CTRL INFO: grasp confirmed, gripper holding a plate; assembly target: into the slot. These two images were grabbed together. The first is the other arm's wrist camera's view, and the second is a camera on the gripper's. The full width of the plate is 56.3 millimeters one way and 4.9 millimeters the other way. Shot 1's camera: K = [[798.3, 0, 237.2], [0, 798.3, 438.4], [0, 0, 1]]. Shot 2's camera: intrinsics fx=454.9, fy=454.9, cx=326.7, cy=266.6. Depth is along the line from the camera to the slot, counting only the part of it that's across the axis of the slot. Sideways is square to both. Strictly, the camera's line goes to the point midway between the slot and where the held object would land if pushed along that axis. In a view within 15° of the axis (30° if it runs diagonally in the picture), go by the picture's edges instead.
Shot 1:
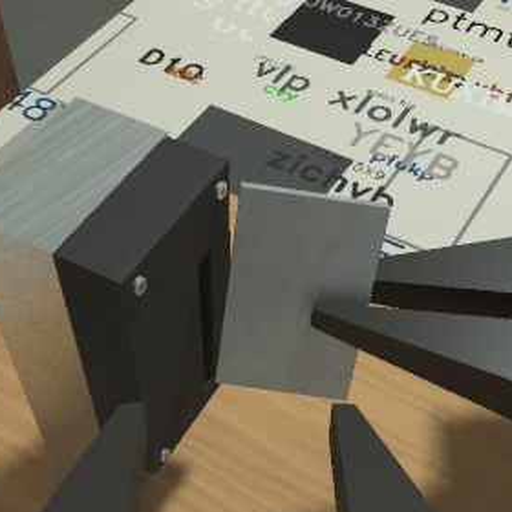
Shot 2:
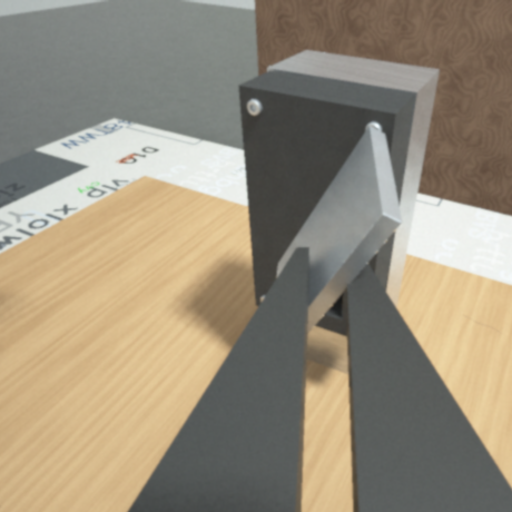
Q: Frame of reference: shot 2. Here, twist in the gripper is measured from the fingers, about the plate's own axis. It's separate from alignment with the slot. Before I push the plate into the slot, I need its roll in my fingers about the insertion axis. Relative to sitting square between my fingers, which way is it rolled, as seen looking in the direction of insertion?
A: Clockwise
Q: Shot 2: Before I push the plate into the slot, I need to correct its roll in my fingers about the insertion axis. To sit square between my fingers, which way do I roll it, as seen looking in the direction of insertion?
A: Counterclockwise
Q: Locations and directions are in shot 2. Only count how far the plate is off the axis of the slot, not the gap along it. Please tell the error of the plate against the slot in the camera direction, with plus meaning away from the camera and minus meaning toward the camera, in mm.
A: -20 mm
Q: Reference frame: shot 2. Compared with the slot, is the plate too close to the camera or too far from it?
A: Too close
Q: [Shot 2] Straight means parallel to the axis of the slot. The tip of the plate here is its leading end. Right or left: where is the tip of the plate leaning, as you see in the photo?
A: left
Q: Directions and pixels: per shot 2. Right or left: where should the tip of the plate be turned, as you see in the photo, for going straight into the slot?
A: right
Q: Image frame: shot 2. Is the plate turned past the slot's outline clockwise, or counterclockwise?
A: clockwise
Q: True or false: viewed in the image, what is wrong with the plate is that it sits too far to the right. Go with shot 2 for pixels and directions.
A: False
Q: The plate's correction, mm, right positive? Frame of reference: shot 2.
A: 13 mm
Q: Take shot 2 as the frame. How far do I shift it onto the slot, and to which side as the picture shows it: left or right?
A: 13 mm to the right
